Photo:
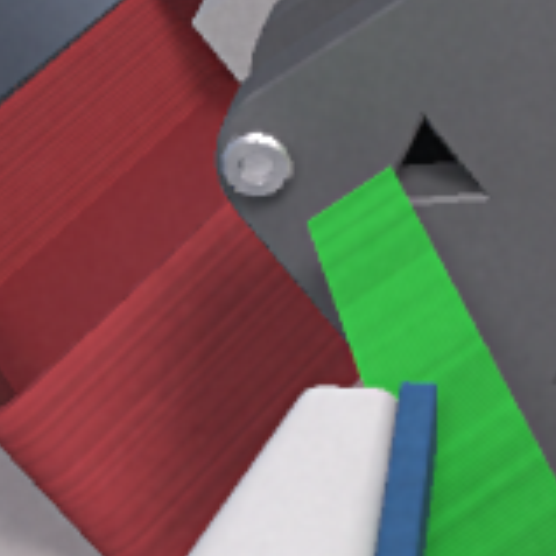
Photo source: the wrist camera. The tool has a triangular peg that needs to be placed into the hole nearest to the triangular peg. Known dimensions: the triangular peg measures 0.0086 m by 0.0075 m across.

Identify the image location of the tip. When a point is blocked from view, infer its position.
(362, 215)
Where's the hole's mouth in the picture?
(429, 173)
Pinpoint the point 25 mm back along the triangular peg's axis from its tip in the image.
(419, 342)
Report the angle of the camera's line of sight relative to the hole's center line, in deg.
31°
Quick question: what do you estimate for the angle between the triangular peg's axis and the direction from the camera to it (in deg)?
24°
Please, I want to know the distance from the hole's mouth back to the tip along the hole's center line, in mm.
6.7 mm
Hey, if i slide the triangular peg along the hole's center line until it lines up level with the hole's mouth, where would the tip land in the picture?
(371, 175)
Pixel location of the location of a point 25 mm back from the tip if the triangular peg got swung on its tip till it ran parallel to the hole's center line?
(321, 401)
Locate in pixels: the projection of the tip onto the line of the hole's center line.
(423, 212)
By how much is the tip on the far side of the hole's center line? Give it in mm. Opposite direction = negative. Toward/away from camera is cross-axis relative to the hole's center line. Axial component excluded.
1.3
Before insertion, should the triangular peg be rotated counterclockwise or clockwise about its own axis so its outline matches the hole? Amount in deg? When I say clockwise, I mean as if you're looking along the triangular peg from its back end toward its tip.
Counterclockwise, 36°
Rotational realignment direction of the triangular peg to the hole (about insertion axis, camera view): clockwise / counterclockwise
counterclockwise
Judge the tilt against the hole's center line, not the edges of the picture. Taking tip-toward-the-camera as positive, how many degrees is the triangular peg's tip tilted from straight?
-13 degrees
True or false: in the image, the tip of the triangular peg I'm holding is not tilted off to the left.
False
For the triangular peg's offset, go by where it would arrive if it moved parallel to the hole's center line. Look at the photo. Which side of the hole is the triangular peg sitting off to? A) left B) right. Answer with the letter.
A
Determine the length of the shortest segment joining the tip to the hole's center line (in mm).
5.4 mm
